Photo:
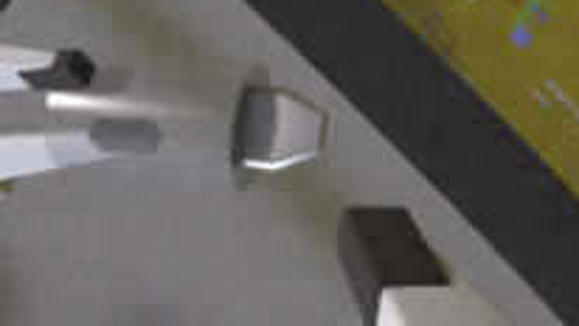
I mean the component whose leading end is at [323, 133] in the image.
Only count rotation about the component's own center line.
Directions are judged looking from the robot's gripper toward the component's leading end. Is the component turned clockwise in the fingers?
Yes
